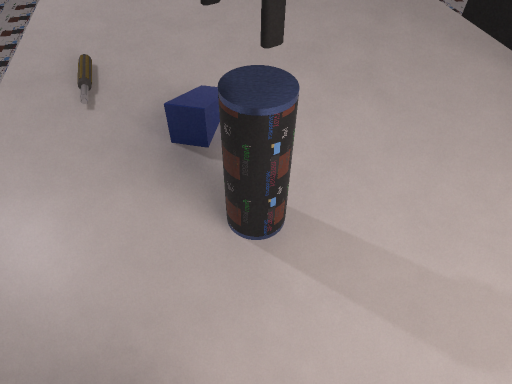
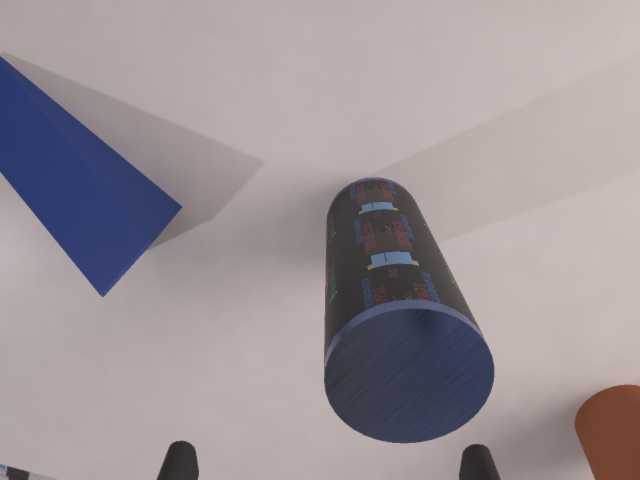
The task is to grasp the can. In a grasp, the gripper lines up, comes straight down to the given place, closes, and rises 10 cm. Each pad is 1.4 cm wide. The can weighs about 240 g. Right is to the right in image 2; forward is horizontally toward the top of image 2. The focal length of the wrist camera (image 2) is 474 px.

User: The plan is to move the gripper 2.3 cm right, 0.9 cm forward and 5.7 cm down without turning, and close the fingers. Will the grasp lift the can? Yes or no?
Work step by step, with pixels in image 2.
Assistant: Open fingertips: (300, 308) and (486, 309)
Their height above the table: 10.8 cm
Way in: clear.
The fingers overlap it by 2.6 cm from their tips.
Width at the pads: 5.0 cm
Once gripped, the pads press on it about 15° from head-on.
Weight: about 240 g
Center of mass: (385, 278), 1.0 cm horizontally from the middle of where it's gripped
The pads can hold that.
Answer: Yes
